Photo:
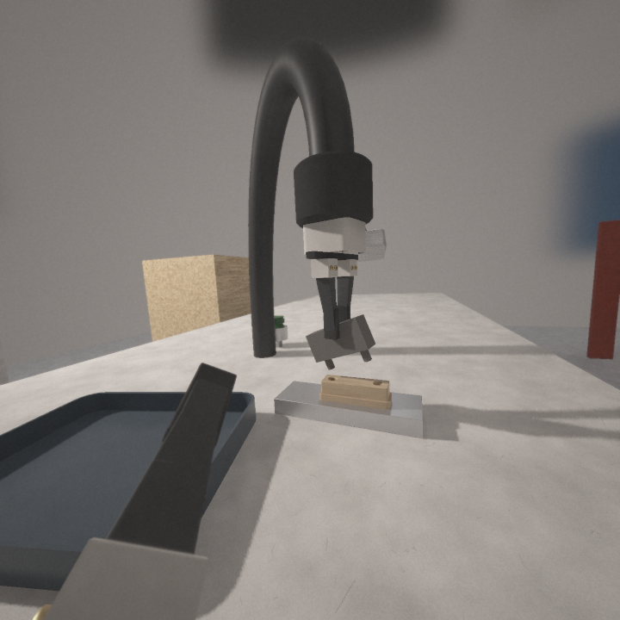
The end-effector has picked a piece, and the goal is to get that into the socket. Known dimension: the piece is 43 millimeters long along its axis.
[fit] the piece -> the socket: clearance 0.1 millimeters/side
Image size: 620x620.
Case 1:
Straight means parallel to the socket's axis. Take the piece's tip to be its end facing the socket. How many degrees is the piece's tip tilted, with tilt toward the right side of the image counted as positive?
20.6°
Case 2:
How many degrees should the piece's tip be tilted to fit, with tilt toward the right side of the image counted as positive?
-20.6°
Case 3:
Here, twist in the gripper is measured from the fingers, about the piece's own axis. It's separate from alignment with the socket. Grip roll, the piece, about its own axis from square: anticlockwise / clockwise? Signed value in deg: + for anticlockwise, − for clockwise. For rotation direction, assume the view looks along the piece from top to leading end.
-4.4
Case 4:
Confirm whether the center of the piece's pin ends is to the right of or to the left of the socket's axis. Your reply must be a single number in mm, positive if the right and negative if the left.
-5.3
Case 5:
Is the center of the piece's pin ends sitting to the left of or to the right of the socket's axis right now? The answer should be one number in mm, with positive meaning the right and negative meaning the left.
-5.3
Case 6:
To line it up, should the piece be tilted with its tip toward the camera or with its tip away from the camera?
Tilt it 6.3° with its tip away from the camera.
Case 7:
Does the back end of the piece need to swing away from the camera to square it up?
No
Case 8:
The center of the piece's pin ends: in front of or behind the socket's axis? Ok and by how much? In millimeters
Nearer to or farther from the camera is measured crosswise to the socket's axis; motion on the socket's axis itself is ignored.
Unclear from this view: somewhere between 5.0 mm in front and 6.0 mm behind. I'd look again from closer, or from another side.
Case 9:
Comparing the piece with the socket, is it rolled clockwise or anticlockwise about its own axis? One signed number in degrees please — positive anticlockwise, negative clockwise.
-17.4
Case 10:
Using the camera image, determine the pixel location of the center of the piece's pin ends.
[348, 364]
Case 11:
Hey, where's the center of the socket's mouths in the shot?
[354, 380]
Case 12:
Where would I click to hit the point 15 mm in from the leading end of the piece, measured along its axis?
[343, 351]
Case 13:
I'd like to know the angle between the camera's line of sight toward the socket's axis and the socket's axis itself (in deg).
67.3
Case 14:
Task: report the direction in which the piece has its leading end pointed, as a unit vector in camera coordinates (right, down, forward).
[0.38, 0.93, -0.03]
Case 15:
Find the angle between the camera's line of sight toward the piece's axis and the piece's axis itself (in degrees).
77.9
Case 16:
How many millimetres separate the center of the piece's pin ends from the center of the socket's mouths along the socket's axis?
16.6 mm
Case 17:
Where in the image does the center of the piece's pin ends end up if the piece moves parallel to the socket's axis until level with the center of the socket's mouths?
[349, 380]
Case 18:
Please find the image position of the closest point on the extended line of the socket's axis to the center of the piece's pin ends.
[354, 365]
